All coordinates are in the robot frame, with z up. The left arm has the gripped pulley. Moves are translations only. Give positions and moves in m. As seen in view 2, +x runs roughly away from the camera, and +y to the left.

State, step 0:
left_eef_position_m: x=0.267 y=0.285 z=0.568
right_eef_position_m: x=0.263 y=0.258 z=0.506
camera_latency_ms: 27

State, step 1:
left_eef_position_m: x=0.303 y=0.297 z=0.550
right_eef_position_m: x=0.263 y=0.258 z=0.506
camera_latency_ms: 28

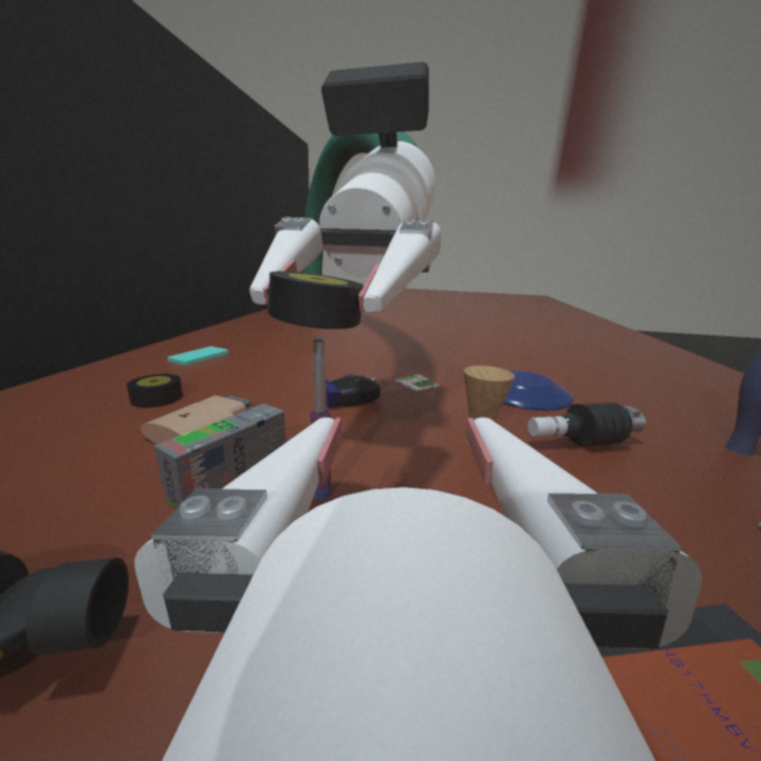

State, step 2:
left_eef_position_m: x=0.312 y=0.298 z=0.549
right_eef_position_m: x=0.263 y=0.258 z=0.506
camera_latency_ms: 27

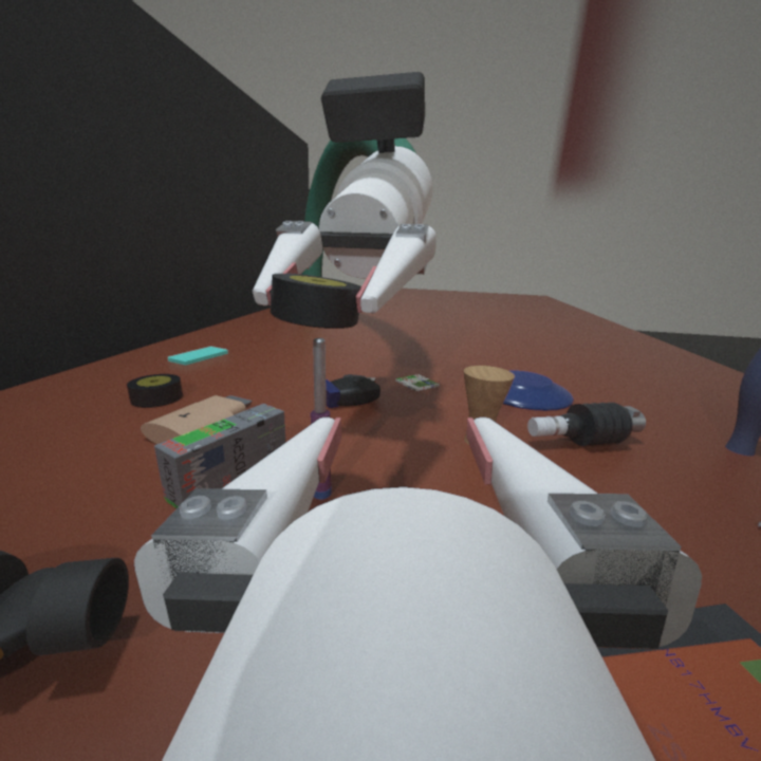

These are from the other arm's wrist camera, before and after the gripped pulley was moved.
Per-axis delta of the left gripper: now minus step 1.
x=0.009 y=0.001 z=-0.001

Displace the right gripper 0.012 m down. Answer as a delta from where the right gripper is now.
x=0.000 y=0.000 z=-0.012
